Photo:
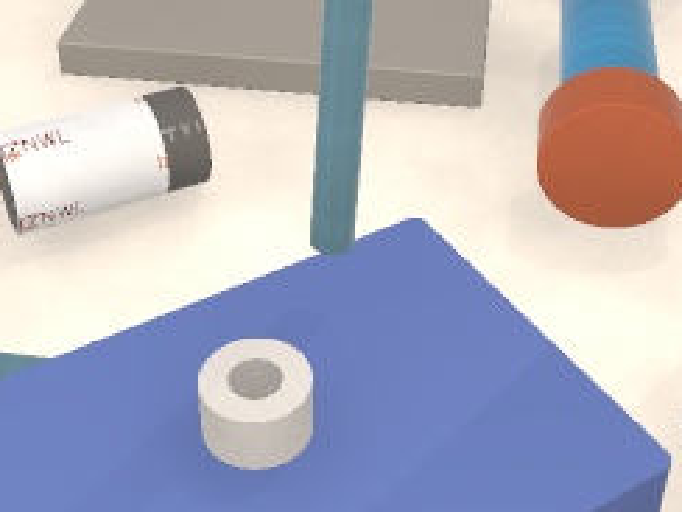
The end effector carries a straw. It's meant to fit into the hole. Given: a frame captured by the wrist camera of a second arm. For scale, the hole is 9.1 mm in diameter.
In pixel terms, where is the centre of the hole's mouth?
(255, 378)

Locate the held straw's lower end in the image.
(331, 241)

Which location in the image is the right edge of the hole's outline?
(283, 377)

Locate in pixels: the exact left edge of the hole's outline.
(227, 379)

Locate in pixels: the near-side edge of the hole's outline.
(255, 399)

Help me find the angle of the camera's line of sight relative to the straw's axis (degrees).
53°

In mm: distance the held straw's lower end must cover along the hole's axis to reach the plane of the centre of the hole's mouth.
2.5 mm

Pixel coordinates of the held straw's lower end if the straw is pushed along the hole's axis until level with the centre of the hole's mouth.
(331, 252)

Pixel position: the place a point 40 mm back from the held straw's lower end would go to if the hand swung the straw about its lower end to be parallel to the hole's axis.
(331, 54)

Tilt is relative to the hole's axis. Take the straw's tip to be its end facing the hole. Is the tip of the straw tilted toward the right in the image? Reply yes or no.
no

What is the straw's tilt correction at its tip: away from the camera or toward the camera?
The tip needs 3° away from the camera.

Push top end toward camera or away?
toward

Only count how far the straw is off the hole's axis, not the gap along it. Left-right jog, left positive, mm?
13.7 mm

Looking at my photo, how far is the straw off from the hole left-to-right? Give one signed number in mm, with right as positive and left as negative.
+13.7 mm

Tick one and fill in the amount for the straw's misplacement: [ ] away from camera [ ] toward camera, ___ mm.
Away from camera, 31.0 mm
